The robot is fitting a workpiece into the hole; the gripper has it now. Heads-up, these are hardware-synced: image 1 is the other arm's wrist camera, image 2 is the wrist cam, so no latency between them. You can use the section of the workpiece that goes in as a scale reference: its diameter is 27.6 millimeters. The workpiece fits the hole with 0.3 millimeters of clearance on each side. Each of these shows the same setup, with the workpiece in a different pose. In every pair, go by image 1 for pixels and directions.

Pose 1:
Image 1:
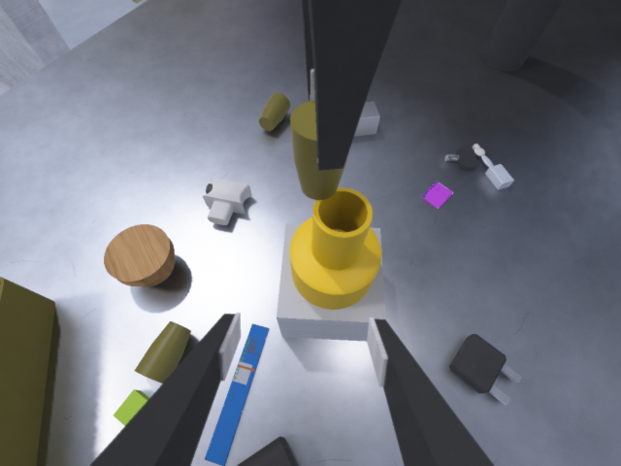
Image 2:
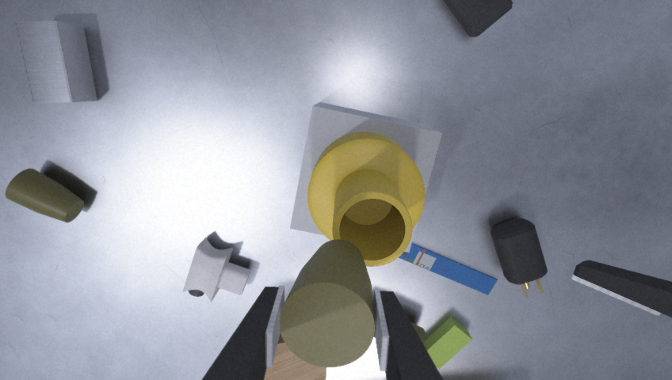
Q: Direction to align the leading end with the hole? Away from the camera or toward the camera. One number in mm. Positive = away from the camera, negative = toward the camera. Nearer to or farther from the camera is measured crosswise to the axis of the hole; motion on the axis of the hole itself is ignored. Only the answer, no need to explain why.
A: -10.3

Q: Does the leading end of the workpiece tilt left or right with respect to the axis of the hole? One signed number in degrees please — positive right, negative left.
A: 1

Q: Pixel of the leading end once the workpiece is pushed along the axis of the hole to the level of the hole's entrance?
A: [318, 193]

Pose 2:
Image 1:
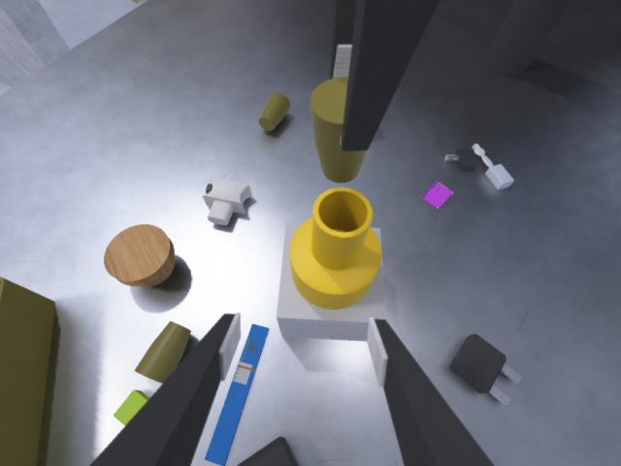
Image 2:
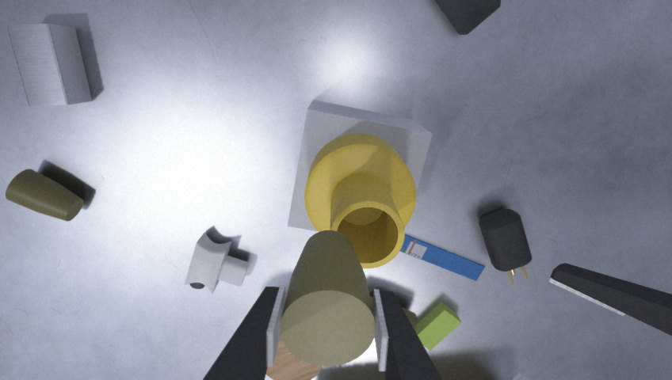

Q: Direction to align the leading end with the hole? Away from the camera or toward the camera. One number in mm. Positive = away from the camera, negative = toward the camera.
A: -16.5

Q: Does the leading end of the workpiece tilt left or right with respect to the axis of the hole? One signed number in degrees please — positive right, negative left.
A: 4

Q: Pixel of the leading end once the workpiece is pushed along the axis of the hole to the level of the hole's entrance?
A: [338, 186]
